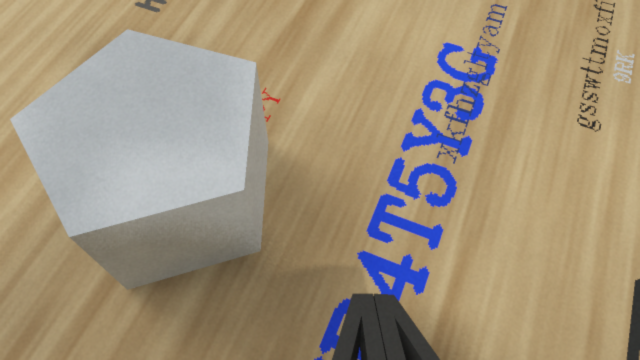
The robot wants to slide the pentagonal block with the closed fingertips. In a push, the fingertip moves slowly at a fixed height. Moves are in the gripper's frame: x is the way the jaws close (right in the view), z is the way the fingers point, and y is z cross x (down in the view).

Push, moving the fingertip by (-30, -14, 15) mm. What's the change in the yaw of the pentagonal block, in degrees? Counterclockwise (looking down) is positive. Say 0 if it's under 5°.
0
